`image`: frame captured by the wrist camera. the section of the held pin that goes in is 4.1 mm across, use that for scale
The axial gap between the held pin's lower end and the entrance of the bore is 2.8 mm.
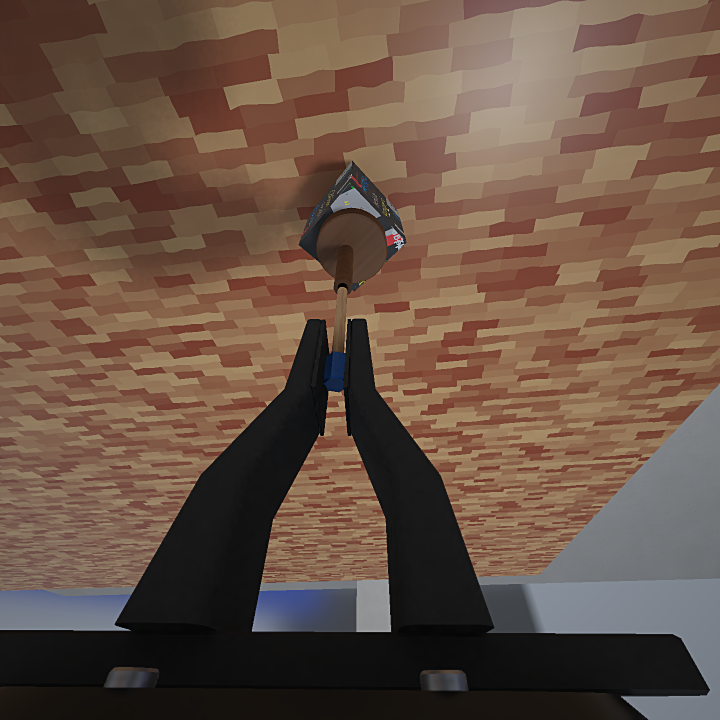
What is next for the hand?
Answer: It's lined up and straight, so push it straight in.
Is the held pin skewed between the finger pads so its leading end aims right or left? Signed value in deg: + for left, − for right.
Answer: 0.6
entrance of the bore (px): (342, 287)
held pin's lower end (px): (342, 291)
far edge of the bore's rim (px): (342, 292)
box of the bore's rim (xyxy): [337, 283, 347, 292]
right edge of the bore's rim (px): (347, 288)
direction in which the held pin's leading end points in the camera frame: [0.00, -0.67, 0.74]
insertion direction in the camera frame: [0.00, -0.67, 0.74]
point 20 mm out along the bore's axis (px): (340, 314)
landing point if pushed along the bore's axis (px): (342, 287)
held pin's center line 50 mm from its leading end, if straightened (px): (335, 376)
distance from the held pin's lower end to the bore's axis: 0 mm
